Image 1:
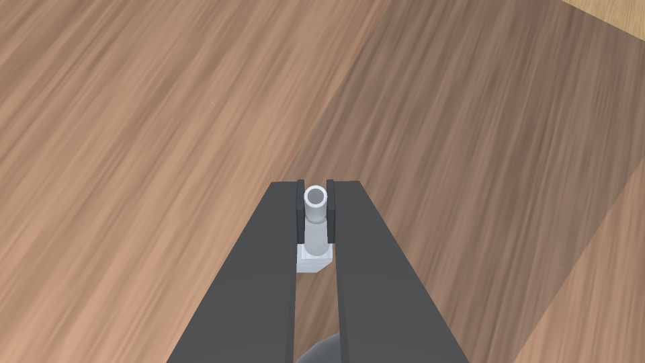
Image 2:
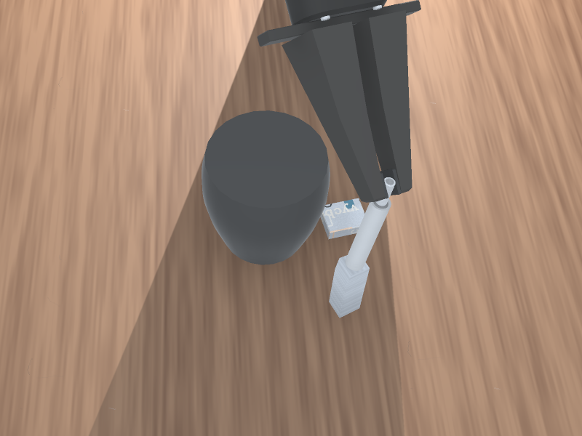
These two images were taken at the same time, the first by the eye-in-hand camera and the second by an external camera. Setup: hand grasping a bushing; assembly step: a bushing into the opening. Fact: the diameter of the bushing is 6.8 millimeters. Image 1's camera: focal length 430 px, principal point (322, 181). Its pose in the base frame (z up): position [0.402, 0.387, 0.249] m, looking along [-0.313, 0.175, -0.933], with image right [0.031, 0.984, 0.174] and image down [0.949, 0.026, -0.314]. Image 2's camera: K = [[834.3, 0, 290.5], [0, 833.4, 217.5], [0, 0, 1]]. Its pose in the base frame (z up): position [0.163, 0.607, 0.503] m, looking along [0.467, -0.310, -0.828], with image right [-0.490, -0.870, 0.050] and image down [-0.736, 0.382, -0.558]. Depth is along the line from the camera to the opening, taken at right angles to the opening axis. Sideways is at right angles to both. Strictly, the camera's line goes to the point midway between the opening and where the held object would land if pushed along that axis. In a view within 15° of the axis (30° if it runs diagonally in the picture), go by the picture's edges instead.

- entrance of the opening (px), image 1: (316, 210)
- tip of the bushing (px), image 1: (315, 211)
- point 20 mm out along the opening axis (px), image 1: (316, 192)
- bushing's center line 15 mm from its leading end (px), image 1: (315, 198)
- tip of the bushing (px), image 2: (381, 201)
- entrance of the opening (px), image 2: (381, 202)
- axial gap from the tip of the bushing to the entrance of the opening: 0.0002 m
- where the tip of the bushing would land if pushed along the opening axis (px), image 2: (381, 201)
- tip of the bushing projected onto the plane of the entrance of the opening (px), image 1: (315, 211)
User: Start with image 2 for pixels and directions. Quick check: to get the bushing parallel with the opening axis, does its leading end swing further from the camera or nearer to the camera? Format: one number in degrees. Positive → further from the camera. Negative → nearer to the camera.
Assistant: 0
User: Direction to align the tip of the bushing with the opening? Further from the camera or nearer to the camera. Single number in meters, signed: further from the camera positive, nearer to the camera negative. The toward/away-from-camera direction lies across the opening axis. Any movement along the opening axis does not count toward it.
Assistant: -0.0005
